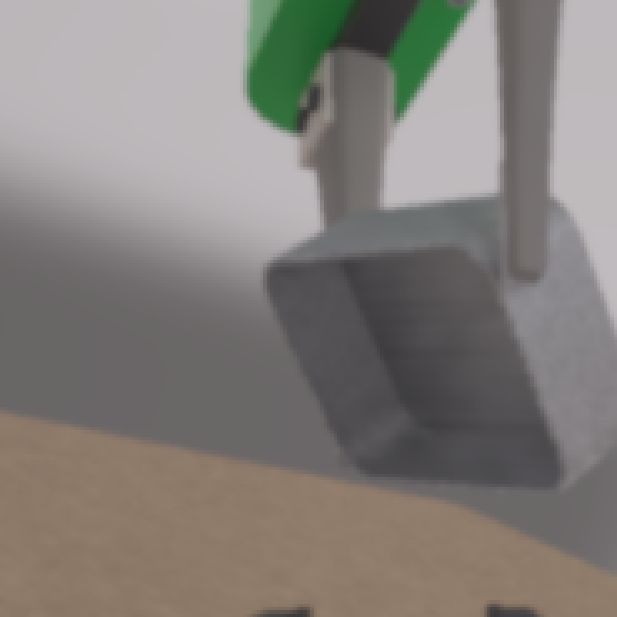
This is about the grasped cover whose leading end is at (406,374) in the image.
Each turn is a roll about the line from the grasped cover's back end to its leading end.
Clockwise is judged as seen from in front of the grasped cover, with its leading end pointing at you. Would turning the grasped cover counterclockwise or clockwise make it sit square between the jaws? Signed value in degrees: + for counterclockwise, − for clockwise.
28
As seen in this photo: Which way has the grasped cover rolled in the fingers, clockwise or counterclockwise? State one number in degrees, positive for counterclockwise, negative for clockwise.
-28
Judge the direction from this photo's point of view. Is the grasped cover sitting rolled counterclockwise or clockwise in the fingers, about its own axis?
Clockwise
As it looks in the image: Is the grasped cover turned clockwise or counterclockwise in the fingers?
Clockwise
